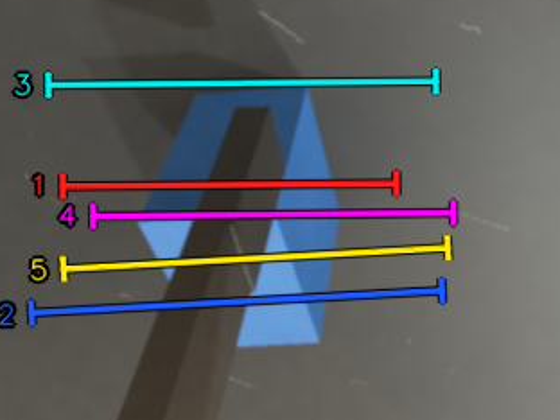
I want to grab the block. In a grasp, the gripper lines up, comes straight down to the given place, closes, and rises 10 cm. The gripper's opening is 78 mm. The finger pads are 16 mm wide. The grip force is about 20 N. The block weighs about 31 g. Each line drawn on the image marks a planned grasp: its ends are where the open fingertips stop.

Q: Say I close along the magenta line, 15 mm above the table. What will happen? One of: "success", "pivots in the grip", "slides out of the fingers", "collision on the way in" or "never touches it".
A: success
